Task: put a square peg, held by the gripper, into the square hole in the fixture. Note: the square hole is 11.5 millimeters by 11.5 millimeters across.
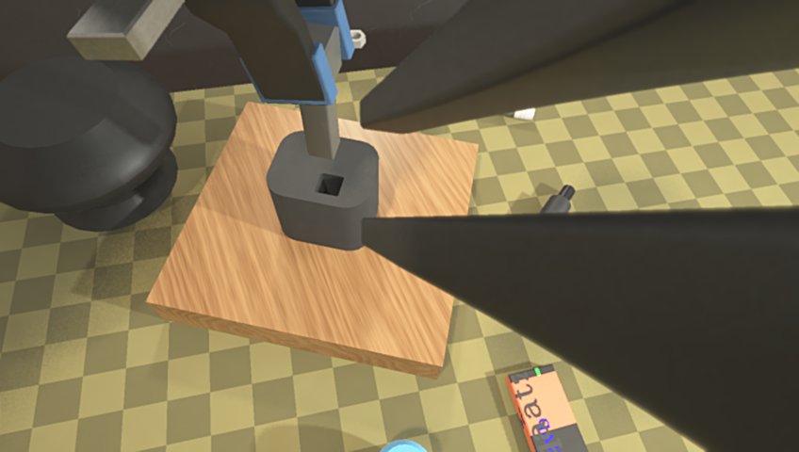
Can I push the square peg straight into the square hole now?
Yes. It's lined up and straight, so push it straight in.

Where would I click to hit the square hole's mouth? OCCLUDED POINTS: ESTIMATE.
(329, 184)

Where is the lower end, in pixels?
(324, 147)

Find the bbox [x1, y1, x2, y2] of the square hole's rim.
[314, 172, 344, 196]

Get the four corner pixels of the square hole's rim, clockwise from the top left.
(321, 172), (344, 177), (338, 196), (314, 191)

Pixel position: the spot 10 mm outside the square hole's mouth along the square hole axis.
(327, 171)

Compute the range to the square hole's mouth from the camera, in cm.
23.3 cm

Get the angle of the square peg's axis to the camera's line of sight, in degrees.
40.1 degrees

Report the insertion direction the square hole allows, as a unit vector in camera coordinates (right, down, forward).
[-0.04, 0.51, 0.86]

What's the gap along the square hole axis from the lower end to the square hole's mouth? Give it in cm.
2.7 cm

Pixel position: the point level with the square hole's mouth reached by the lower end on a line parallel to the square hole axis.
(329, 184)

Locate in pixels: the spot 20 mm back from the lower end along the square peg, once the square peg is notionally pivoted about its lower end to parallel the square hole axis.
(319, 114)
